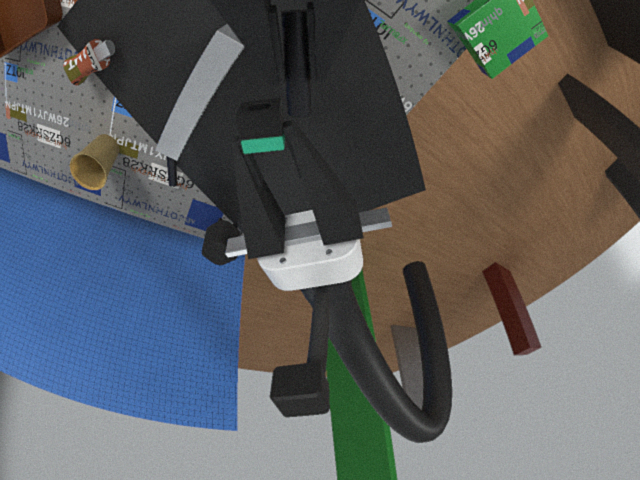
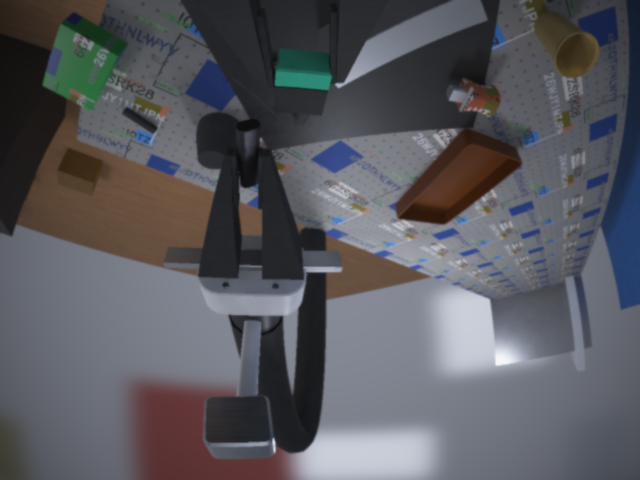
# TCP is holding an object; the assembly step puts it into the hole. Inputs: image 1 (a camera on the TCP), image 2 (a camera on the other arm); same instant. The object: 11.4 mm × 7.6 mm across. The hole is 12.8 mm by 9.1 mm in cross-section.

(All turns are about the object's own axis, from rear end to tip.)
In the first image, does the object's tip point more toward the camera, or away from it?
Away
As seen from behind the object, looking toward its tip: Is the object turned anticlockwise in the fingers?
No
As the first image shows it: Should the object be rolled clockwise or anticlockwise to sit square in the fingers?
Anticlockwise
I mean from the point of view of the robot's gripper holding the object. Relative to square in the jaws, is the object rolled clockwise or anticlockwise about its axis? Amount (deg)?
Clockwise, 22°
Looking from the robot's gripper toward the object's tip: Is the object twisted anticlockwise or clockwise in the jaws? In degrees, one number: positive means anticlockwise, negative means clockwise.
-22
